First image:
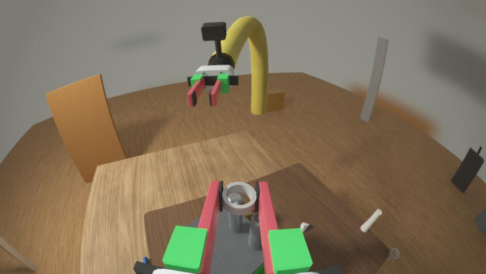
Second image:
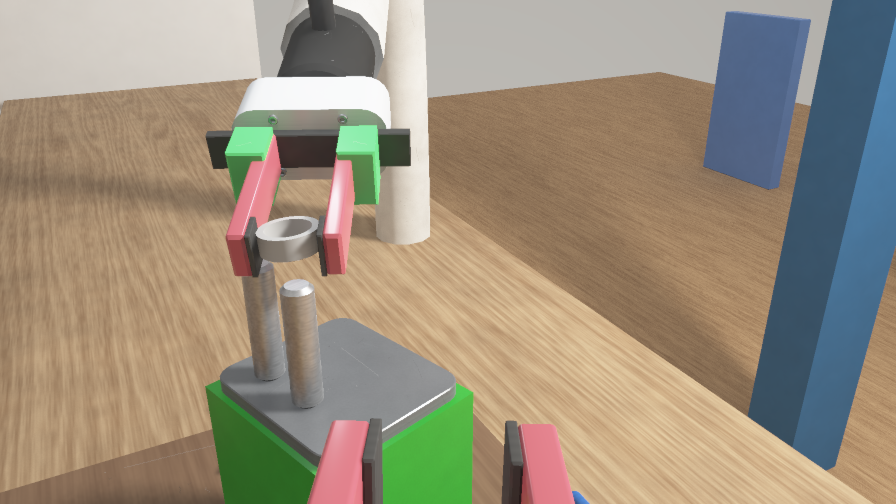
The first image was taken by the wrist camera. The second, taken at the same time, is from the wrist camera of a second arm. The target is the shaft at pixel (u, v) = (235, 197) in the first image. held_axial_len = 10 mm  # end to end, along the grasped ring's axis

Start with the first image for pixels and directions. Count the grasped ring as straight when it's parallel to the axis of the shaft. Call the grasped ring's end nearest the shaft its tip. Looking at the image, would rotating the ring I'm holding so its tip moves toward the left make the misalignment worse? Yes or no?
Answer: Yes

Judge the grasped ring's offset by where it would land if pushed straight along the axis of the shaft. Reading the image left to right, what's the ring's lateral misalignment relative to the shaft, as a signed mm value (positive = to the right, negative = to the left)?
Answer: +2.7 mm

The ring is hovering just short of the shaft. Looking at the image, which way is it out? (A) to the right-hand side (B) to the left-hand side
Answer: A

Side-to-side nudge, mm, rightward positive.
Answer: -2.7 mm

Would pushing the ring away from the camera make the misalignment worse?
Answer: No
